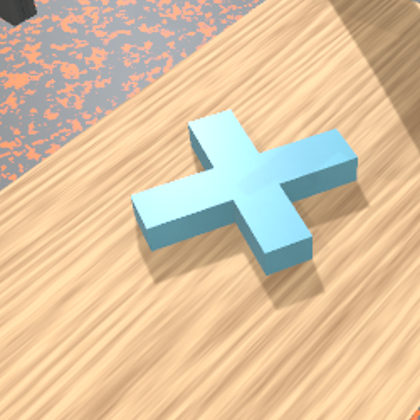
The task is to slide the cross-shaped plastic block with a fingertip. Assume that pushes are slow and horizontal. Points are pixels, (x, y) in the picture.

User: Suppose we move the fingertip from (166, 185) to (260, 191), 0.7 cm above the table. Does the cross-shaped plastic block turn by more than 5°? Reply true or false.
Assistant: false

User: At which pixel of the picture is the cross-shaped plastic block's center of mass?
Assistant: (247, 187)
